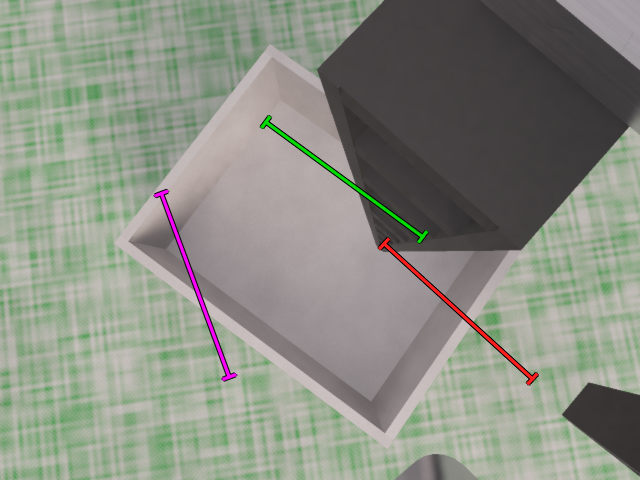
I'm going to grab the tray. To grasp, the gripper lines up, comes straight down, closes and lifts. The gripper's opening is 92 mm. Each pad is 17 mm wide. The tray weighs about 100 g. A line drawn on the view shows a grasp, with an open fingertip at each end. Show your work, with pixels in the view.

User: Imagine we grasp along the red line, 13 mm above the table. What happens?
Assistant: Open fingertips: (384, 243) and (532, 378)
Way in: clear.
The fingers overlap it by 31 mm from their tips.
Width at the pads: 5 mm
Once gripped, the pads press on it head-on.
Weight: about 100 g
Center of mass: (324, 243), 66 mm horizontally from the middle of where it's gripped
The pads can hold that.
Answer: It's held firmly, and lifts cleanly.
